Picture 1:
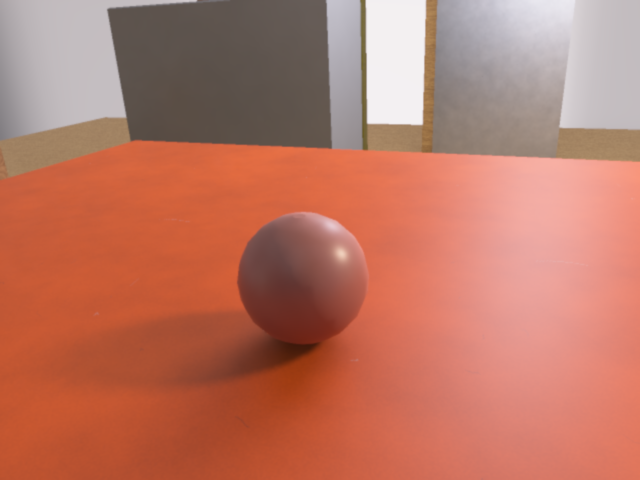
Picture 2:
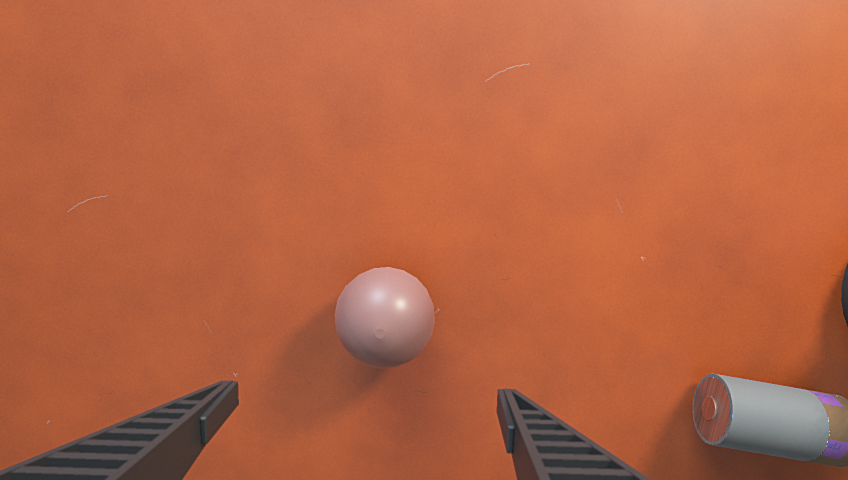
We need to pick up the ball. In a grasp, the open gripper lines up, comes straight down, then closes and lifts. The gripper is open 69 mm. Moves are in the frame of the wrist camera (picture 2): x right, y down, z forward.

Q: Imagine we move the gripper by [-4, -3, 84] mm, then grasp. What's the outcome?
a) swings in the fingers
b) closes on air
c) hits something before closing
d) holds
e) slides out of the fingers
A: e

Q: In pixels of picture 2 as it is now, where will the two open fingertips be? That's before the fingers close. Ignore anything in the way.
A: [298, 327] and [459, 331]

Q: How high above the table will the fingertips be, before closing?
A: 38 mm

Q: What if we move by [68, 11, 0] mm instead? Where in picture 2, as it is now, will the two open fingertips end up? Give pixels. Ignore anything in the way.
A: [493, 433] and [753, 441]

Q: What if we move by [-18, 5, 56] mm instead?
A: [243, 362] and [427, 367]
